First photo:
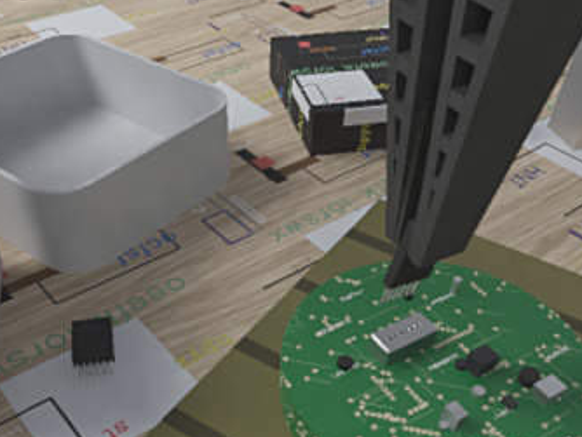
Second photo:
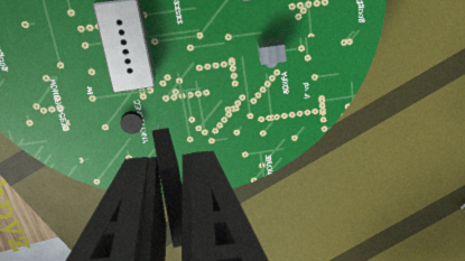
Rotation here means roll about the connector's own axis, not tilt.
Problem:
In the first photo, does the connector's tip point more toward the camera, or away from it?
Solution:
away

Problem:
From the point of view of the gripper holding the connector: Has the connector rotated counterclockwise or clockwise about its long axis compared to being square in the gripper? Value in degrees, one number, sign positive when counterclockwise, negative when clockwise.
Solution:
3
